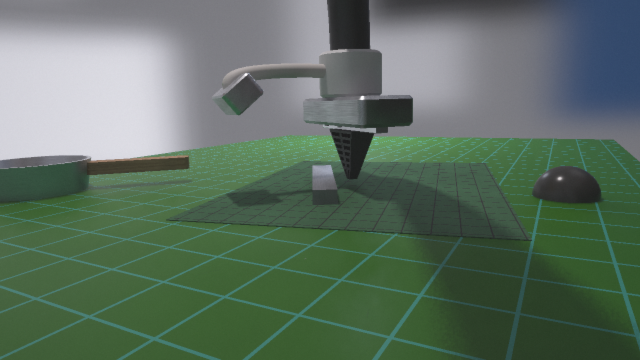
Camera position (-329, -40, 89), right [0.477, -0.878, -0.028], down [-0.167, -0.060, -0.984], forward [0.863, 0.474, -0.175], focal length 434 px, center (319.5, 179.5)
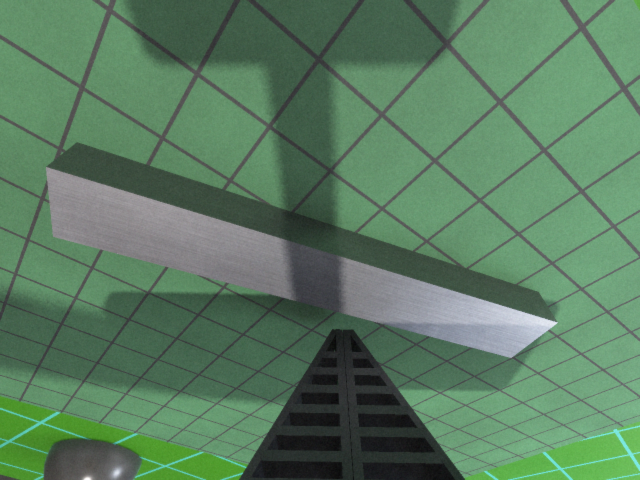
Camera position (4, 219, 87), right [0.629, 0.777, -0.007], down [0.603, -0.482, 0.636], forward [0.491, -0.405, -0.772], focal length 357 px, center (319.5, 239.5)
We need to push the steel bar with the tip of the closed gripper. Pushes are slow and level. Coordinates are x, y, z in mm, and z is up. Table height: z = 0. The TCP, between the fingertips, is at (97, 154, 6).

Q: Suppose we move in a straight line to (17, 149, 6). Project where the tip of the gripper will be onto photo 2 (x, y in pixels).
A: (153, 205)

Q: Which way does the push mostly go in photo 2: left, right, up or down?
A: left

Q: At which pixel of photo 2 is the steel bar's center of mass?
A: (330, 268)

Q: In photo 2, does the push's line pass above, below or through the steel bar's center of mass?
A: Below it

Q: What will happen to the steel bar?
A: It slides, and turns clockwise by about 10° (seen from above).
